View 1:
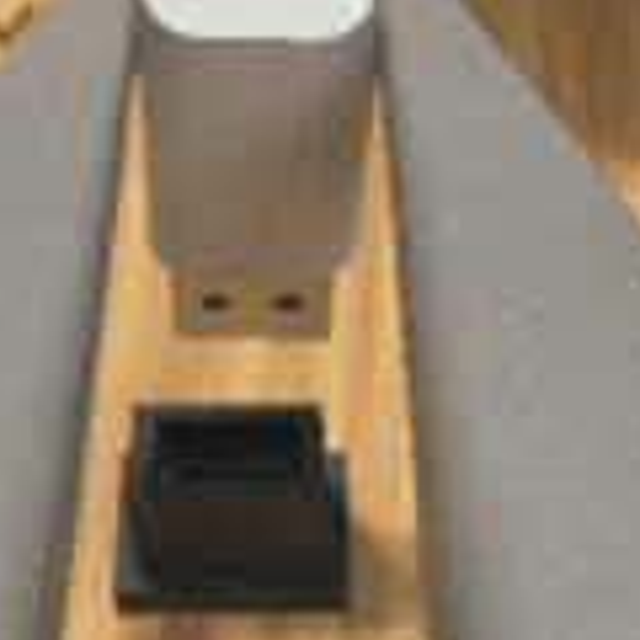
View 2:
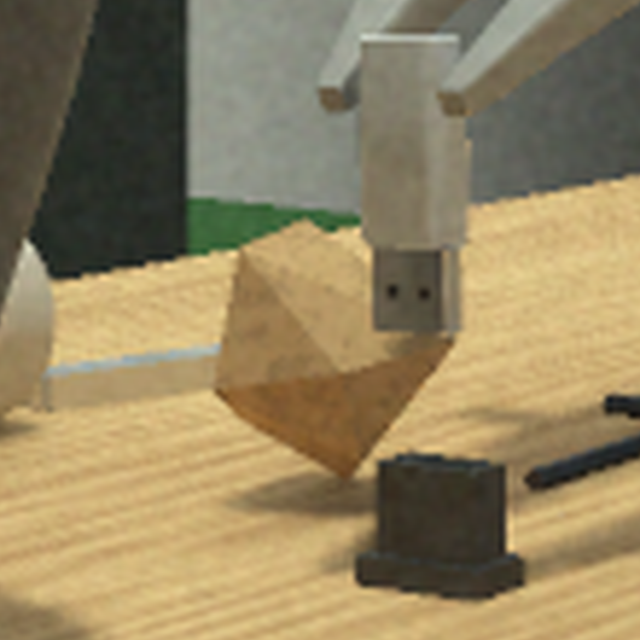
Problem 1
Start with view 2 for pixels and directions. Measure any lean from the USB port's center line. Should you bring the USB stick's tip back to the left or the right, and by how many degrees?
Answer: The left, 2.0°
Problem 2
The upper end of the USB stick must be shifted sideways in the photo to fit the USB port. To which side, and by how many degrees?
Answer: Right, 2.0°
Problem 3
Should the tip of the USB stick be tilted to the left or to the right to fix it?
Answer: The tip should be tilted to the left.
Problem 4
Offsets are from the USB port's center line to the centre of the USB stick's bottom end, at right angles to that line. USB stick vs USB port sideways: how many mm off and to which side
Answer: 3.4 mm, left
